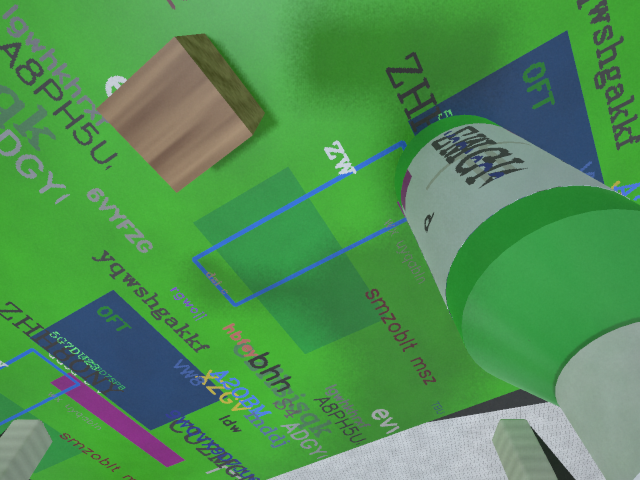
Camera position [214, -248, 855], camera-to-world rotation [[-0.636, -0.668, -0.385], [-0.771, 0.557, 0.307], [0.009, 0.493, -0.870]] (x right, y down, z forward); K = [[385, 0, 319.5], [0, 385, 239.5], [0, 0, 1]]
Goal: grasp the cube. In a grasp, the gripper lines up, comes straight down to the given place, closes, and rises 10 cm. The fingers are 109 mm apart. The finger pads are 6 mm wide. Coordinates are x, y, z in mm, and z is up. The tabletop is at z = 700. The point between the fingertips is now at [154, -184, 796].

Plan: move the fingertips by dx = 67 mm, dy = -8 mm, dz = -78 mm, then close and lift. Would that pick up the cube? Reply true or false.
true

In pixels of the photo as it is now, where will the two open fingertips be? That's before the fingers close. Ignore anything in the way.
[22, 120] and [338, 123]

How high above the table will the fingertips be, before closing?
19 mm

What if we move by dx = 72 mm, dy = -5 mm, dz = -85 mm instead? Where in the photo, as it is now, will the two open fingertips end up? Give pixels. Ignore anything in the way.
[18, 111] and [321, 113]

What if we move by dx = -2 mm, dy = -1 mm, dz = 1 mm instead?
[56, 436] and [504, 435]
